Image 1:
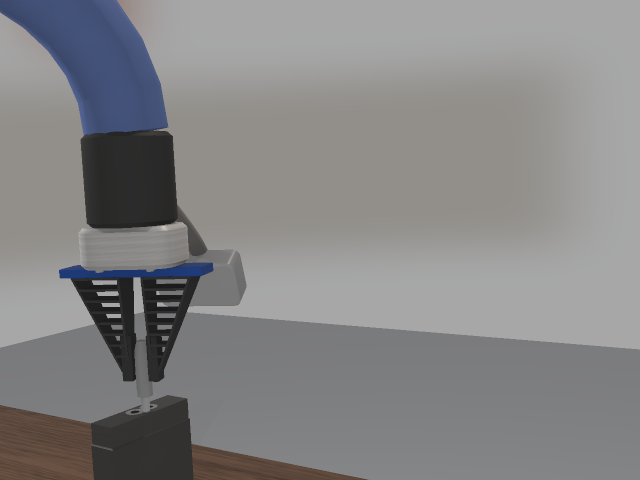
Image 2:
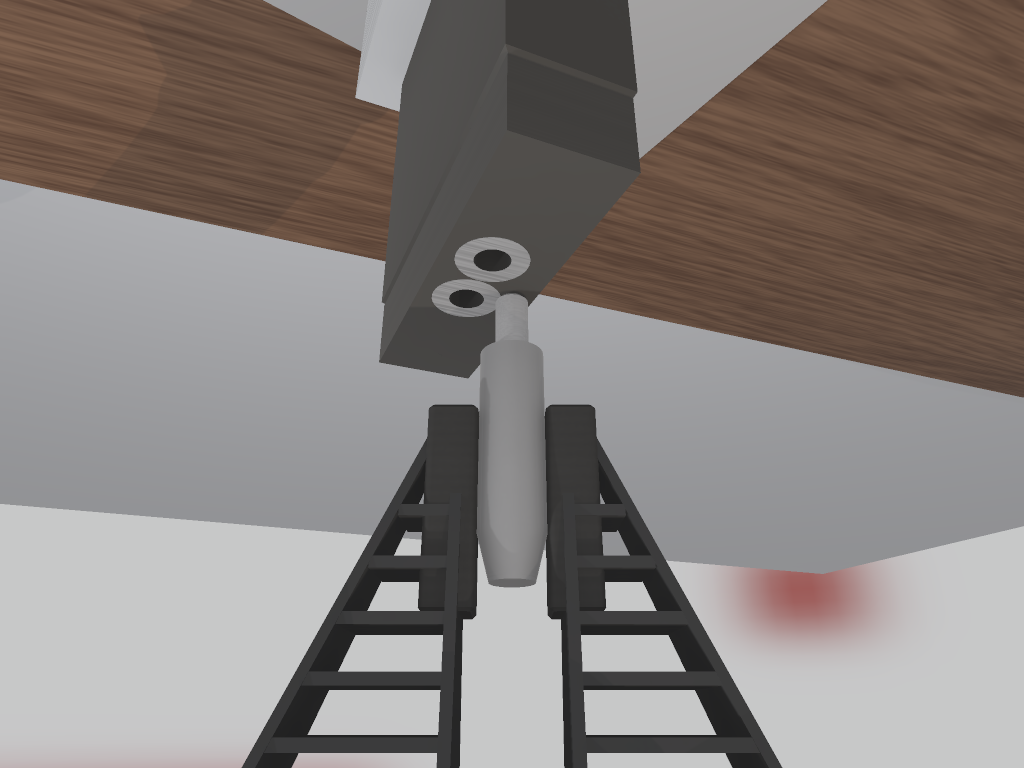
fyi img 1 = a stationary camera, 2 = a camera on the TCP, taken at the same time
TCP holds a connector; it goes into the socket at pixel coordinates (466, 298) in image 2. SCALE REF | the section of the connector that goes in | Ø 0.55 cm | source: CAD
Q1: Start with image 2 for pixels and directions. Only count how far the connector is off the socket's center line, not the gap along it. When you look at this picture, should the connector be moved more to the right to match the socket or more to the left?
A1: left
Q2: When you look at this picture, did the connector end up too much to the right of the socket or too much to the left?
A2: right
